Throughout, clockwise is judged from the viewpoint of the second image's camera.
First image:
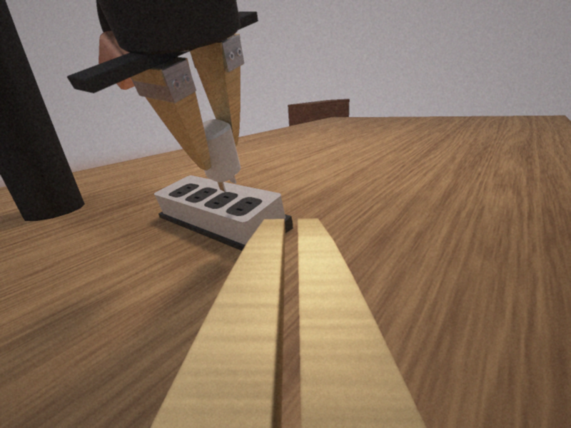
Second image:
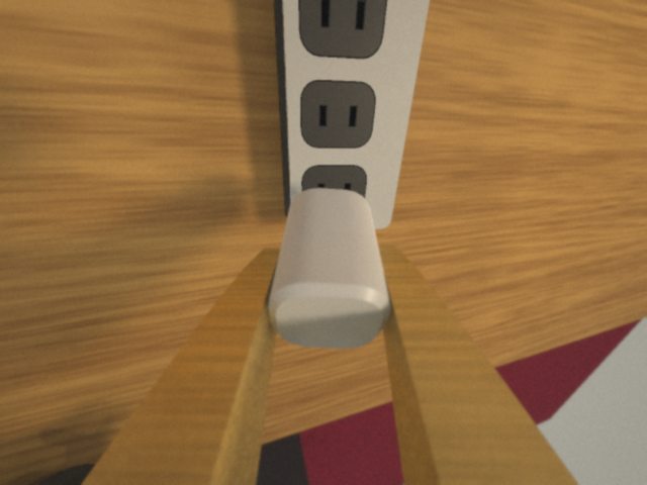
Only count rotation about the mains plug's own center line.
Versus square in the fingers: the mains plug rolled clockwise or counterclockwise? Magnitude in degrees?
Clockwise, 6°
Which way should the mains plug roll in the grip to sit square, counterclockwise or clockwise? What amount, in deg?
Counterclockwise, 6°
